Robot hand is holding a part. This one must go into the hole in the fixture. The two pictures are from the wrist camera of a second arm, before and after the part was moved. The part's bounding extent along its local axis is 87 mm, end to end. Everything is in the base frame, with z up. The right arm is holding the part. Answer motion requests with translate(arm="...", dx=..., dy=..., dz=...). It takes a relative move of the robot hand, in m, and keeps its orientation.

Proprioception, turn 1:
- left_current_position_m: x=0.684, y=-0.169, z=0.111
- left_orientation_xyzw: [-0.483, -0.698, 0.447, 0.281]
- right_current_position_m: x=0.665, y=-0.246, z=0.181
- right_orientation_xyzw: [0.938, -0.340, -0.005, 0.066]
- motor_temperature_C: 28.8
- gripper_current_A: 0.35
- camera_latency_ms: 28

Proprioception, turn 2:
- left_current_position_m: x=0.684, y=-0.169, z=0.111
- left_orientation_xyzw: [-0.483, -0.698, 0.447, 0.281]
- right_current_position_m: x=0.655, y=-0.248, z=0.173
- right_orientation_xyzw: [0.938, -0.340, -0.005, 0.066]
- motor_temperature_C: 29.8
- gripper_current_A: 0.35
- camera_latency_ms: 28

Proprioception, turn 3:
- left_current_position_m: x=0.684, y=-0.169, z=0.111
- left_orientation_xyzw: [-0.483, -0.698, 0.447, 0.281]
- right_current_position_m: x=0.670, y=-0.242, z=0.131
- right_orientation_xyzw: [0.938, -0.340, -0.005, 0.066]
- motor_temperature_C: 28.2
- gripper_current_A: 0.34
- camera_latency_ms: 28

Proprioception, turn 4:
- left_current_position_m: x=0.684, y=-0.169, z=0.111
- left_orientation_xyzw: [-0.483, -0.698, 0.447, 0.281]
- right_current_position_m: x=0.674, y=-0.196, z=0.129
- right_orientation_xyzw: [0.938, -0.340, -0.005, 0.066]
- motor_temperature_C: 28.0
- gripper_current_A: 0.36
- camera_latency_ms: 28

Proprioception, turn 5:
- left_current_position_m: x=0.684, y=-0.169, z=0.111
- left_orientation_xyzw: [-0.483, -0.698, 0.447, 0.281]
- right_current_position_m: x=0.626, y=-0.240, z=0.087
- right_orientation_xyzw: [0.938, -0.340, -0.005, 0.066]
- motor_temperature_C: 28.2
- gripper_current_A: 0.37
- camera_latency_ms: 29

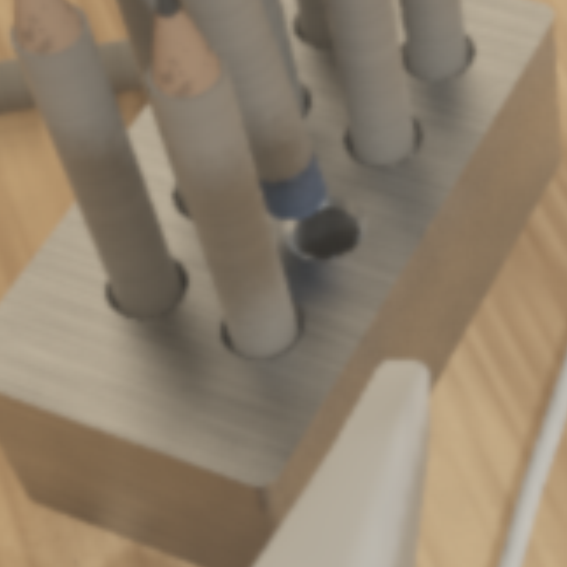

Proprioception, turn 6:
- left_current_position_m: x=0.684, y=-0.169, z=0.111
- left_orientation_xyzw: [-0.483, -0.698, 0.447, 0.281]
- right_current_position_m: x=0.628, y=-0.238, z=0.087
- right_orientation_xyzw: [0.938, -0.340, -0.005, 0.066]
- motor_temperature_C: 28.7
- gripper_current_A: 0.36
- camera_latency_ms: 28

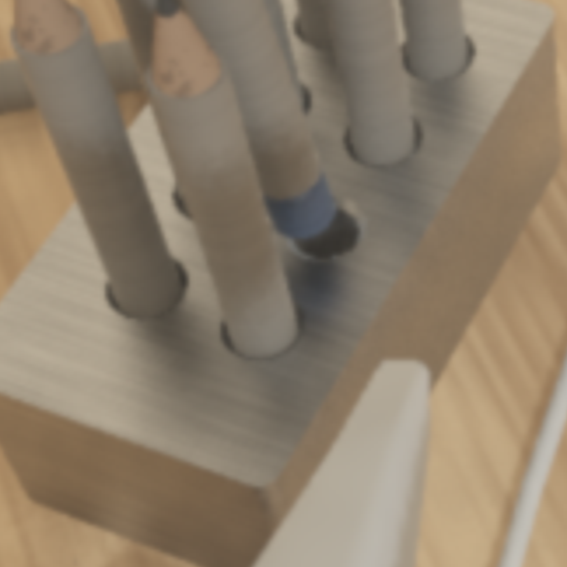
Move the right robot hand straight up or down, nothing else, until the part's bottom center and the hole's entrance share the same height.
translate(arm="right", dx=0.000, dy=0.000, dz=-0.005)
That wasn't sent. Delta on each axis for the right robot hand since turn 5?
x=0.002, y=0.002, z=0.000
